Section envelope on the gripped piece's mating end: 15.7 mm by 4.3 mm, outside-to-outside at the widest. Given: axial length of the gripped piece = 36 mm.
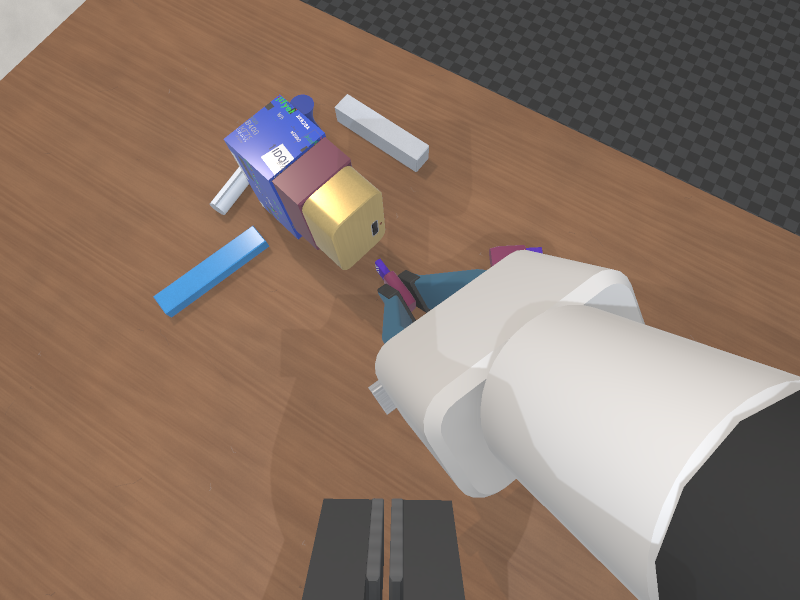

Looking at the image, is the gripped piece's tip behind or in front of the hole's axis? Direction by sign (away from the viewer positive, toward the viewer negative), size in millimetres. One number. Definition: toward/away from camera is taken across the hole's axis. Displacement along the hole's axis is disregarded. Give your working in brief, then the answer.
Tip at (378, 264), hole at (375, 228)
Gap along the axis ≈ 15.7 mm
Pushed straight in, it lands at (360, 248)
Its miss has a component of 3.0 px away from the viewer
Scale that way ≈ 0.57 px/mm
Offset = 3.0 / 0.57 = 5.3 mm
Answer: 5.3
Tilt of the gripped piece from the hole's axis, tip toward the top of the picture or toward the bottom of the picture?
Up
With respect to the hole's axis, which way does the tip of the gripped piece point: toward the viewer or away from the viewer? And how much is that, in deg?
Away, 2°
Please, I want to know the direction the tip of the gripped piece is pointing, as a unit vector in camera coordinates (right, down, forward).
[-0.59, -0.77, 0.25]
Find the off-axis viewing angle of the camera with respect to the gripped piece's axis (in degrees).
70°
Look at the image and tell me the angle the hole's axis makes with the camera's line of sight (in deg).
69°
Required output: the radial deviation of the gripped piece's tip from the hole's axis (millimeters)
16.7 mm
